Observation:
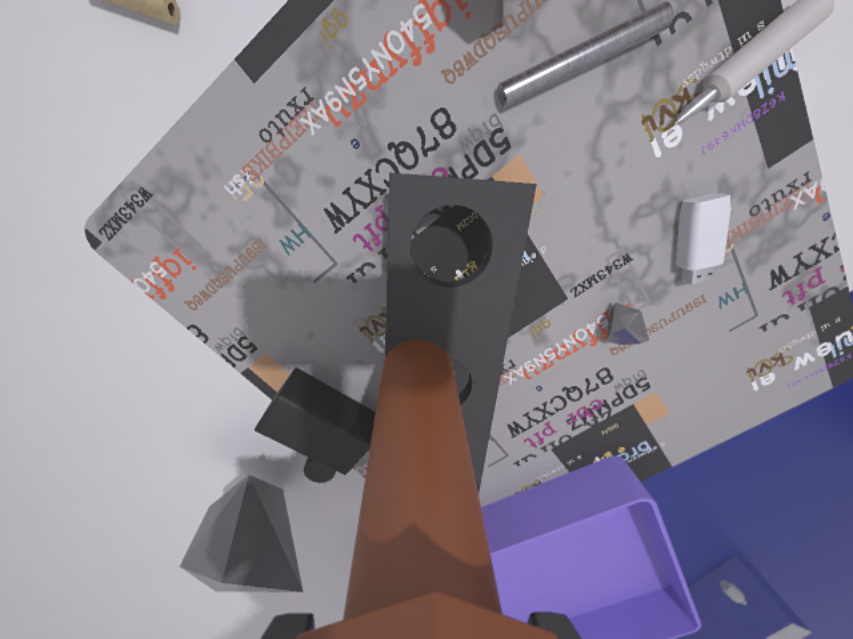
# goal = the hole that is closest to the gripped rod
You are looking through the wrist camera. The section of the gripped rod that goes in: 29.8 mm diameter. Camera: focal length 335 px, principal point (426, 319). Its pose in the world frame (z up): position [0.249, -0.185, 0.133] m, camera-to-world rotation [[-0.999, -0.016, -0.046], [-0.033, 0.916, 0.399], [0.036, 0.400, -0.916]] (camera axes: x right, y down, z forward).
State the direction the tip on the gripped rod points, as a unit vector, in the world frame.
[0.00, 0.00, -1.00]

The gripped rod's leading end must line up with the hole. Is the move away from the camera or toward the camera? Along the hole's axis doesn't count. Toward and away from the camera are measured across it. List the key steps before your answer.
Tip at (417, 370), hole at (437, 385)
Gap along the axis ≈ 0.1 mm
Pushed straight in, it lands at (417, 370)
Its miss has a component of 16.5 px toward the camera
Scale that way ≈ 1.96 px/mm
Offset = 16.5 / 1.96 = 8.4 mm
Answer: away

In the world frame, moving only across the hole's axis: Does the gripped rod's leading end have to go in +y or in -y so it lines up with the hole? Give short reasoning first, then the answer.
Move right ≈ 8.2 mm, along [-1.00, -0.09, 0.00]
Move away from the camera ≈ 8.4 mm, along [-0.09, 1.00, 0.00]
y: 8.2 × -0.09 + 8.4 × 1.0 = 7.7 mm
Answer: +y

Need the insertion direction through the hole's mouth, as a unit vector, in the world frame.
[0.00, 0.00, -1.00]

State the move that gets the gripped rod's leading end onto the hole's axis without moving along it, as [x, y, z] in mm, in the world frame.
[-8.9, 7.6, 0.0]

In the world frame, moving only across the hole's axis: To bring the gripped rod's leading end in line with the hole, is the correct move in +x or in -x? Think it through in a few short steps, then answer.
Move right ≈ 8.2 mm, along [-1.00, -0.09, 0.00]
Move away from the camera ≈ 8.4 mm, along [-0.09, 1.00, 0.00]
x: 8.2 × -1.0 + 8.4 × -0.09 = -9.0 mm
Answer: -x

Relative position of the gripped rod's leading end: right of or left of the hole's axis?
left

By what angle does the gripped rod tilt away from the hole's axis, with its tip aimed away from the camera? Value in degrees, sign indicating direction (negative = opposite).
0
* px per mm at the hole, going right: 2.3
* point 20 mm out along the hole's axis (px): (441, 416)
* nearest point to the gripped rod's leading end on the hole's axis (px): (437, 385)
